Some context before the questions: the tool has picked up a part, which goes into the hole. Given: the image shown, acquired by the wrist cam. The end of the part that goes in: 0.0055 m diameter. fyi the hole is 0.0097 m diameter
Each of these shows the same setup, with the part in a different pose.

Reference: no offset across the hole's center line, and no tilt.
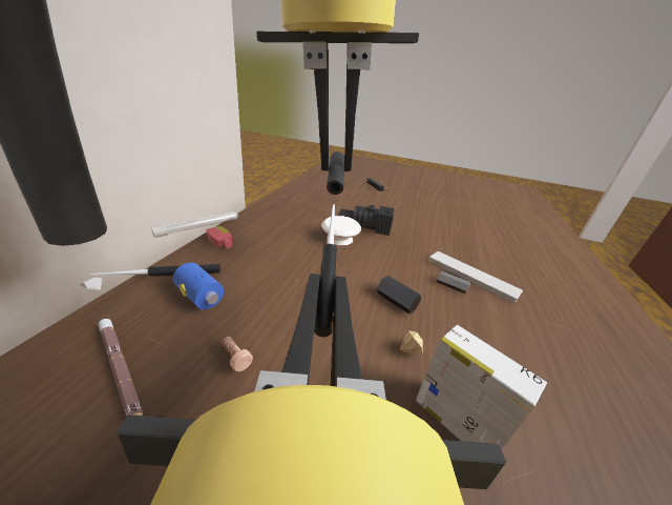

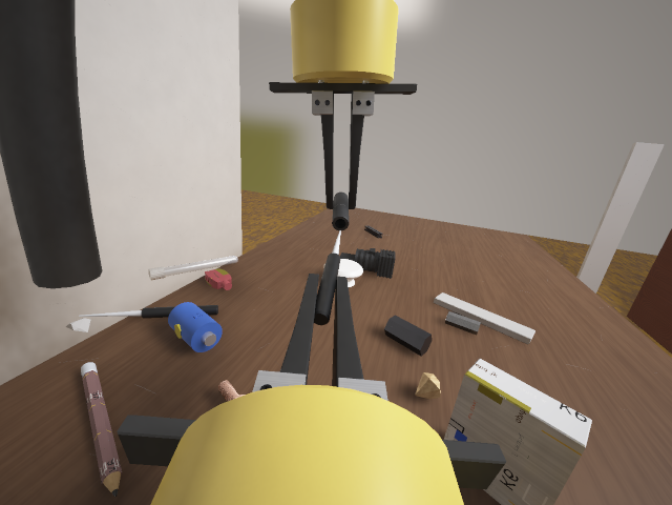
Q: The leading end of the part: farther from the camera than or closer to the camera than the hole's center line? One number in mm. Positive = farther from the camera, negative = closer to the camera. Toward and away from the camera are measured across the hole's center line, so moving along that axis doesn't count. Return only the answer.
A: 2.5
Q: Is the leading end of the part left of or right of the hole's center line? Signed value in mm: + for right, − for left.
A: 0.0
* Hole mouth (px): (340, 223)
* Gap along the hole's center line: 7.9 mm

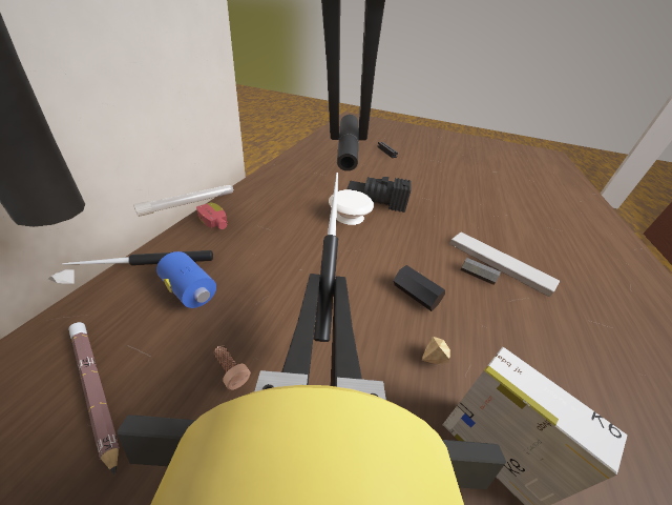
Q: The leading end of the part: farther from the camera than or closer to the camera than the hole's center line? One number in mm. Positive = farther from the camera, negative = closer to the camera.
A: 7.2
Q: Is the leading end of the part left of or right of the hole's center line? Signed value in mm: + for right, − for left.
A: -6.7
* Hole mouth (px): (347, 162)
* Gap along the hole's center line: 3.1 mm

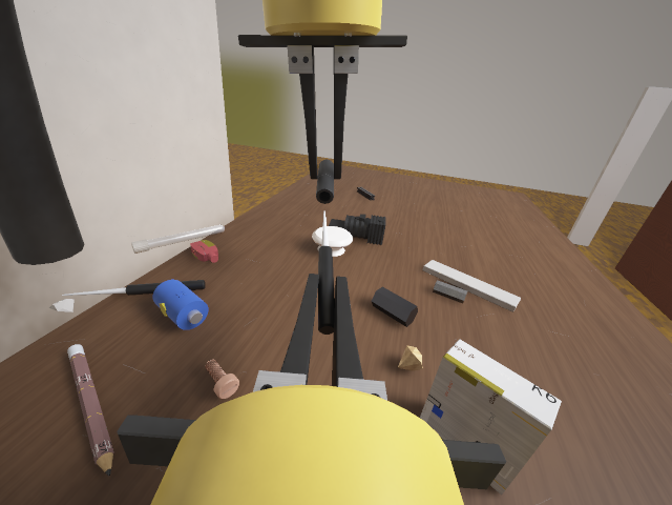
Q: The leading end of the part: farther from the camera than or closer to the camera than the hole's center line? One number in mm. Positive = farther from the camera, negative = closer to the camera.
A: 7.9
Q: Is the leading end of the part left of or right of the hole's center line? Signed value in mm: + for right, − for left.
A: 0.5
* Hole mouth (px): (324, 196)
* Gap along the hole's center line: 10.0 mm

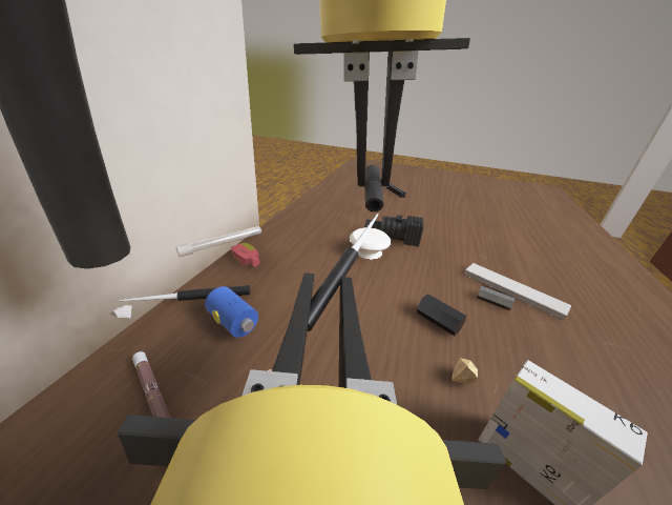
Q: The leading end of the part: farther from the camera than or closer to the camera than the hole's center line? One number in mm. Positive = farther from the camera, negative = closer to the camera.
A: 2.1
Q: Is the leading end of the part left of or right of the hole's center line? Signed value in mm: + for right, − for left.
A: 1.9
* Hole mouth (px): (374, 205)
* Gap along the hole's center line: 9.9 mm

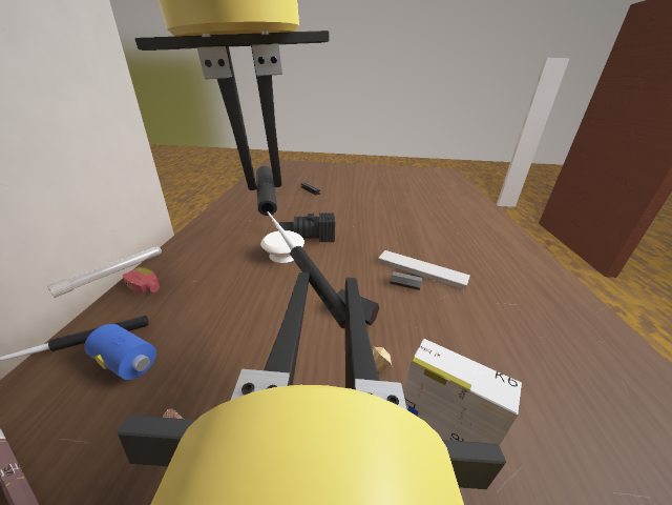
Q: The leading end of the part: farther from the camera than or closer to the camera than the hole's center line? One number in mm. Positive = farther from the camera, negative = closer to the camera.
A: 2.7
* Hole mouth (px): (267, 208)
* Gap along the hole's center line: 1.5 mm

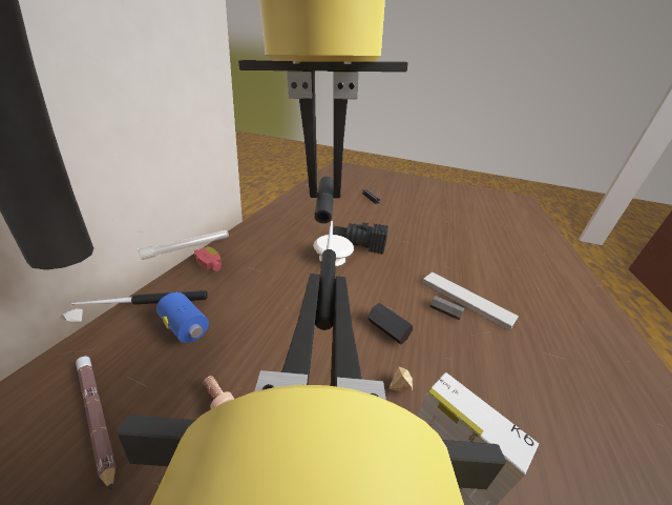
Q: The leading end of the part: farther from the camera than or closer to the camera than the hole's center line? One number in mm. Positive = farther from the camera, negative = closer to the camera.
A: 2.1
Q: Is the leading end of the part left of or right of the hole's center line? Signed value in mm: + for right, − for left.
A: 7.5
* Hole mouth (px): (323, 217)
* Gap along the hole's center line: 1.8 mm

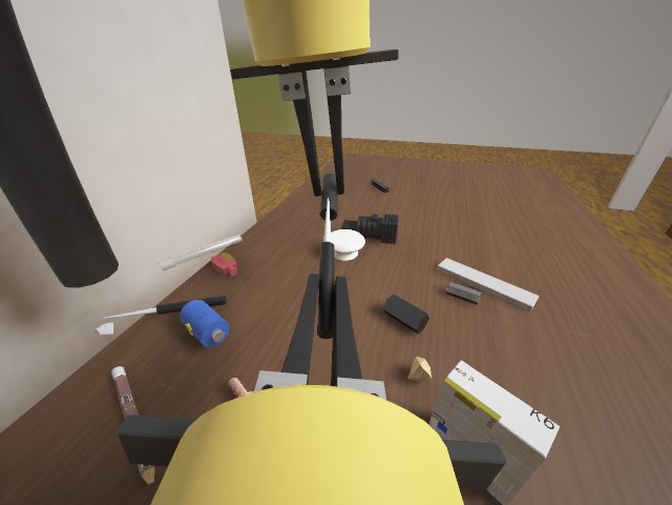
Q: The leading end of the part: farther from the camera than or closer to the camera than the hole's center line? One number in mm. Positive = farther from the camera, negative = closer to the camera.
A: -19.1
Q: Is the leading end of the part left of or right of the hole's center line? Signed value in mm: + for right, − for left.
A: -1.3
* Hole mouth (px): (328, 214)
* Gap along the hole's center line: 3.0 mm
